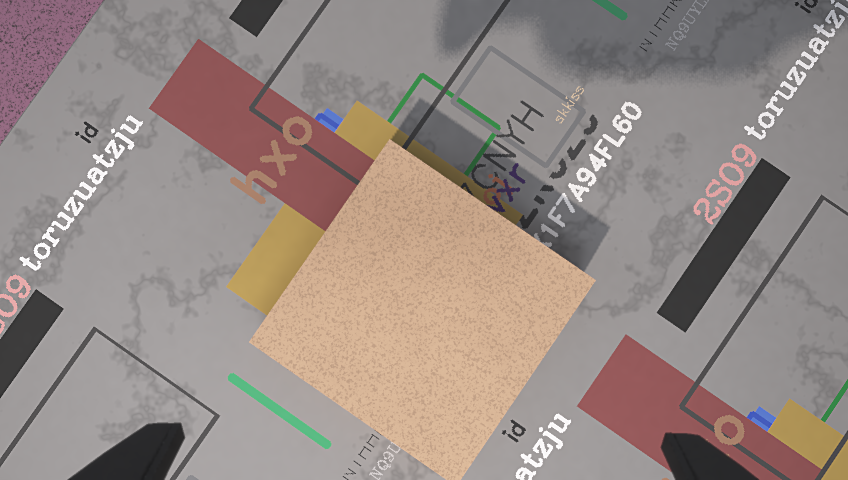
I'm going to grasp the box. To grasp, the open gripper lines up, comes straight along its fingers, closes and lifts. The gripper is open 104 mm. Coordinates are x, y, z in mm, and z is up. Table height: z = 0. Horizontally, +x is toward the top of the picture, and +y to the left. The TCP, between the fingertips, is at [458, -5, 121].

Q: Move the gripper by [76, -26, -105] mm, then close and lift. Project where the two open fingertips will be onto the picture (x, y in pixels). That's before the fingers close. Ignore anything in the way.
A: [360, 164] and [612, 169]

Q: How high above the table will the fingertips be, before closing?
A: 16 mm

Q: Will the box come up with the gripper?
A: No
